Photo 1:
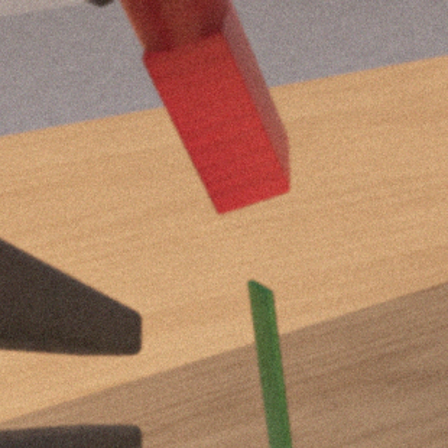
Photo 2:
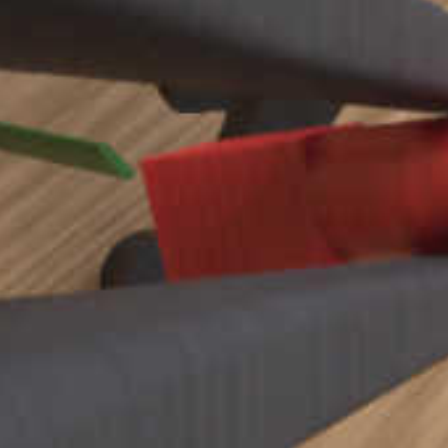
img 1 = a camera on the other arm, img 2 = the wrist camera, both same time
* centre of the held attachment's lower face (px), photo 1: [254, 176]
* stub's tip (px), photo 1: [260, 286]
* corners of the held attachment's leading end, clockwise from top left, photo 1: [221, 160], [289, 137], [291, 193], [217, 217]
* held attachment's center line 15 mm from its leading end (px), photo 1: [208, 74]
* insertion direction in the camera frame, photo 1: [0.08, 0.85, 0.53]
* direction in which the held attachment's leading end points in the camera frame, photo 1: [0.33, 0.70, 0.64]
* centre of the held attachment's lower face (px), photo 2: [186, 215]
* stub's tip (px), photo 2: [117, 162]
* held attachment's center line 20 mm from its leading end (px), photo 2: [332, 198]
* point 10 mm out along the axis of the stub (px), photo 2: [167, 172]
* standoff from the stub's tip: 14.0 mm
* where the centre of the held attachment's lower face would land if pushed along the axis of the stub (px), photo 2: [115, 197]
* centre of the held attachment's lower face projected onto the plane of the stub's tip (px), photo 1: [266, 273]
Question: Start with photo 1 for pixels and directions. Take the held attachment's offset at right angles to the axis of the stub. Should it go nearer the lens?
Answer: Yes
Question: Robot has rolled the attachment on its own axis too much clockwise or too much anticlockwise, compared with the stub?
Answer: clockwise
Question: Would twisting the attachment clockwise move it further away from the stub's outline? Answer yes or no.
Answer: Yes
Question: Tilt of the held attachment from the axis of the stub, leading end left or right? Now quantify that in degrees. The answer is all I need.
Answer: 16° right
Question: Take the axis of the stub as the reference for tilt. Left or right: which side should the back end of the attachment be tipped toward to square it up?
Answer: Right
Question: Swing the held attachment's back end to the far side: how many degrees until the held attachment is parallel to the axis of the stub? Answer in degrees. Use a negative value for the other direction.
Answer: 9
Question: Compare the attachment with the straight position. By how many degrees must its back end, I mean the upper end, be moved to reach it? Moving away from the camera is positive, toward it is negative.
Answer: +9°
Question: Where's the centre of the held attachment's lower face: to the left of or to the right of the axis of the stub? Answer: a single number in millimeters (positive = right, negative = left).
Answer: 1.1
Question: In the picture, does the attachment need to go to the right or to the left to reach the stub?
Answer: It needs to go to the left.
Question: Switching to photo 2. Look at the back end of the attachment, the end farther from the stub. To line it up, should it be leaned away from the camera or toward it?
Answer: Toward it
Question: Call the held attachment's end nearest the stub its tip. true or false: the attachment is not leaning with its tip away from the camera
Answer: true
